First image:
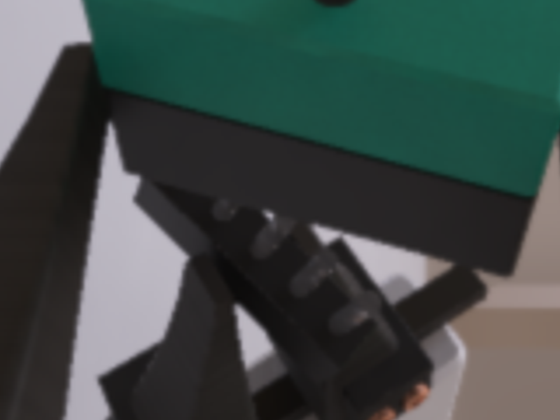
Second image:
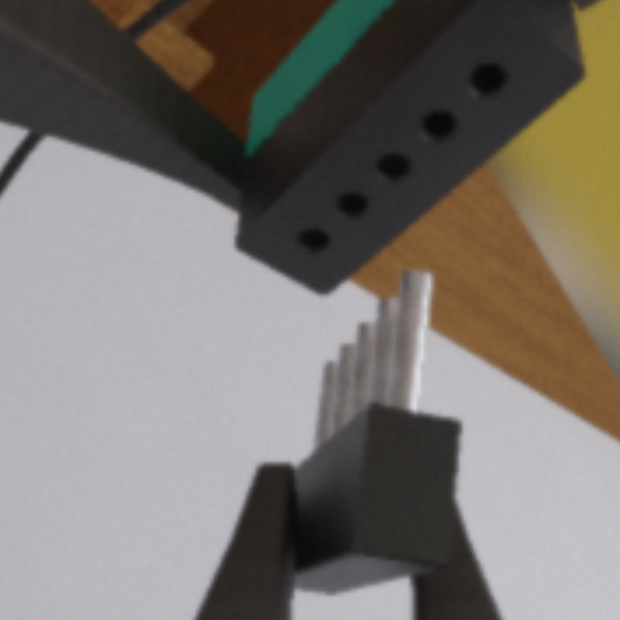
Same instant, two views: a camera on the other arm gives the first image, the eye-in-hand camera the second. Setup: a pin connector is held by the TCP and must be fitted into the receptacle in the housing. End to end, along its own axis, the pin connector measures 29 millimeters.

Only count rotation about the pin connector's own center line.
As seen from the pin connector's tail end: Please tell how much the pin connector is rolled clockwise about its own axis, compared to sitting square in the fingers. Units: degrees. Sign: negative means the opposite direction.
17.4

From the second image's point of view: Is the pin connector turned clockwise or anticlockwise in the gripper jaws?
clockwise

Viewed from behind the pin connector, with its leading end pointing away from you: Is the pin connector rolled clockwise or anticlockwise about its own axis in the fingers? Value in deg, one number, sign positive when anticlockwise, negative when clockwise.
-17.4
